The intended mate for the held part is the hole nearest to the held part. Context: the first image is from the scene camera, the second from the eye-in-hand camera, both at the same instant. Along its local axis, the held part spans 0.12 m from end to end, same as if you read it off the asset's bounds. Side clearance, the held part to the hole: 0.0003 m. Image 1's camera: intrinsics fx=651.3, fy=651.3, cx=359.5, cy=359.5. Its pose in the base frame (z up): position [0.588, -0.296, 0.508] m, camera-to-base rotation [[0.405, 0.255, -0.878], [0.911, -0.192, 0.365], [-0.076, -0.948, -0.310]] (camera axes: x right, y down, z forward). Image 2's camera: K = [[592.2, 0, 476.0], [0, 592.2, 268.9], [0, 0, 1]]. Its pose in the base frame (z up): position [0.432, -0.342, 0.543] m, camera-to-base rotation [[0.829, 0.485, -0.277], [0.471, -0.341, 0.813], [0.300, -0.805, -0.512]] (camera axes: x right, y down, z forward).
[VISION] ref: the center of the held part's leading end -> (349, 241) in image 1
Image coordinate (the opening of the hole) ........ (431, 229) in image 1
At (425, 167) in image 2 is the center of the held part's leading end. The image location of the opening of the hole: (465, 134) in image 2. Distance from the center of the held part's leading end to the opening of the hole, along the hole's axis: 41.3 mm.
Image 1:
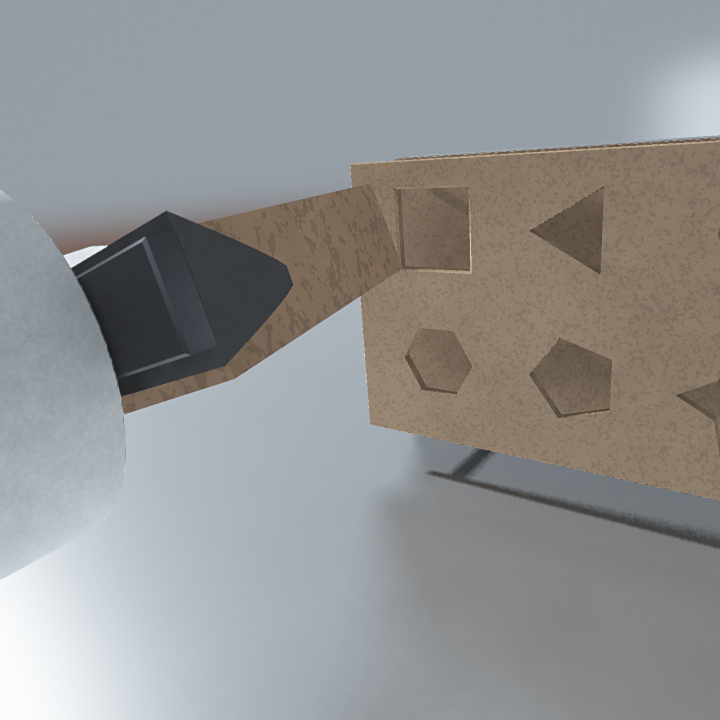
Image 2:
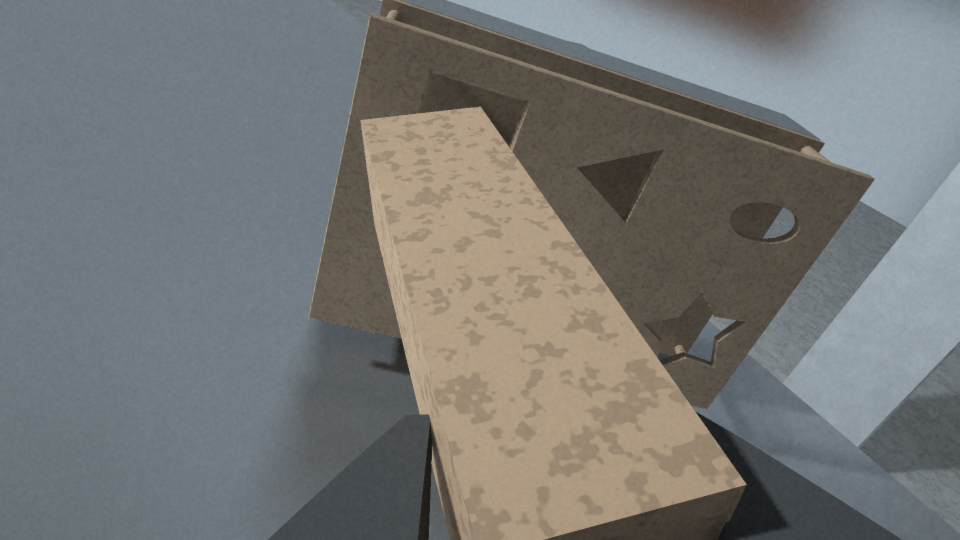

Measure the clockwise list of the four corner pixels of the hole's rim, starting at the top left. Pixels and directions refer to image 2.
(431, 73), (526, 103), (495, 189), (407, 164)

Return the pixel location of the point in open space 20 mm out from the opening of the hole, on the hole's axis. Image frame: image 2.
(465, 156)

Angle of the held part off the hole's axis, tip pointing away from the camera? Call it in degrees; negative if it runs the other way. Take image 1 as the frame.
14.5

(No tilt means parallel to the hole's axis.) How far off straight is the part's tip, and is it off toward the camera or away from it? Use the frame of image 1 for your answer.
14.5°, away from the camera

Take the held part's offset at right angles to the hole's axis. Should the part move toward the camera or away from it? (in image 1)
toward

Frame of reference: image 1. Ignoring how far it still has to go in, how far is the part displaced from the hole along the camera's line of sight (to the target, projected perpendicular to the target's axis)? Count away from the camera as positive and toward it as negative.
+11.7 mm

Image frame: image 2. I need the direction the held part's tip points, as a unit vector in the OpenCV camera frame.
[-0.26, -0.59, 0.77]

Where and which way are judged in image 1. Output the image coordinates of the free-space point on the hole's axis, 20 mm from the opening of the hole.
(406, 237)

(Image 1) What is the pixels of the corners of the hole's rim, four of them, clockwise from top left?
(395, 189), (467, 187), (469, 271), (400, 268)

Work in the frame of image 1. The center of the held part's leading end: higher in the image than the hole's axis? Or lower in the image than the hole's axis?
higher

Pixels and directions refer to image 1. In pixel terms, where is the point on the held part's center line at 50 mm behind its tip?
(290, 266)

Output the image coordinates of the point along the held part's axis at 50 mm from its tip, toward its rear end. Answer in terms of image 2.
(468, 270)

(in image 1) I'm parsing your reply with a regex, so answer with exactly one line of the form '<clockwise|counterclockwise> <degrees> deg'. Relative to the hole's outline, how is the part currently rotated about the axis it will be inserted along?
counterclockwise 18.6 deg

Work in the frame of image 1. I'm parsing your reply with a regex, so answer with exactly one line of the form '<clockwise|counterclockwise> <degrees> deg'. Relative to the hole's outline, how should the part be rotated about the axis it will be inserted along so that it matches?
clockwise 18.6 deg

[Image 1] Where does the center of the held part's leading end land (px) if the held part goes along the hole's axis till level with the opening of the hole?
(406, 226)

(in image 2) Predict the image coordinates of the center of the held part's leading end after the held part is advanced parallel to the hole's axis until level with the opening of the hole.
(432, 120)
